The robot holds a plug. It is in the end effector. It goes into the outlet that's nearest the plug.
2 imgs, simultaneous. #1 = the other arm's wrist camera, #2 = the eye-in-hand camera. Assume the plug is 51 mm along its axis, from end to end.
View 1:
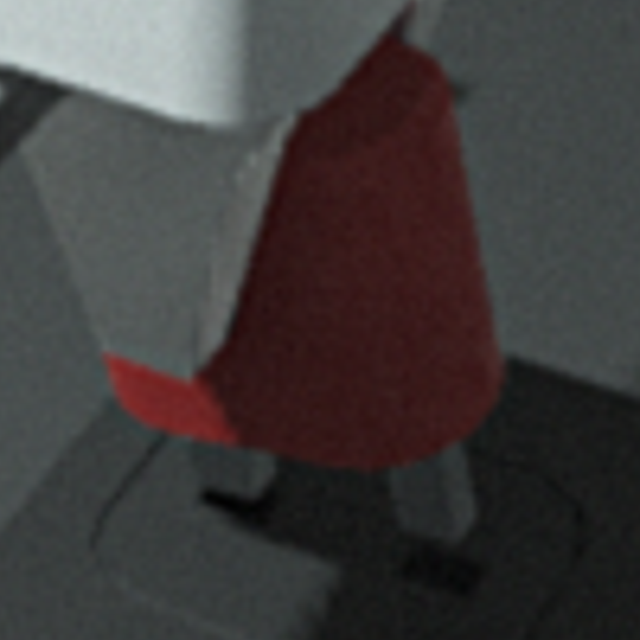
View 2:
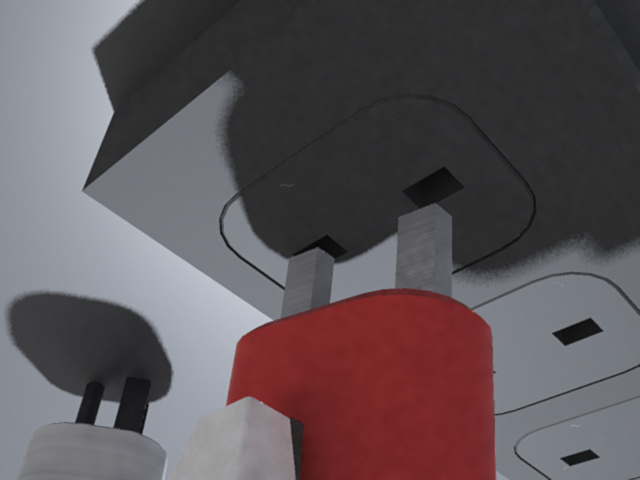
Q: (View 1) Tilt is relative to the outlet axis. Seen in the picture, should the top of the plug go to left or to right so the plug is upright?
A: right
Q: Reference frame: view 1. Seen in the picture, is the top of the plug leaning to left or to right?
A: left
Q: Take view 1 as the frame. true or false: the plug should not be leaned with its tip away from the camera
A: true
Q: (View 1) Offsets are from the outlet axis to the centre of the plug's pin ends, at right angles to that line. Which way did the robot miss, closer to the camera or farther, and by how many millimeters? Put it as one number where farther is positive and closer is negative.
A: +1.2 mm
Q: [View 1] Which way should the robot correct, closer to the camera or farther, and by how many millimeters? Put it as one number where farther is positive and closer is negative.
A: -1.2 mm
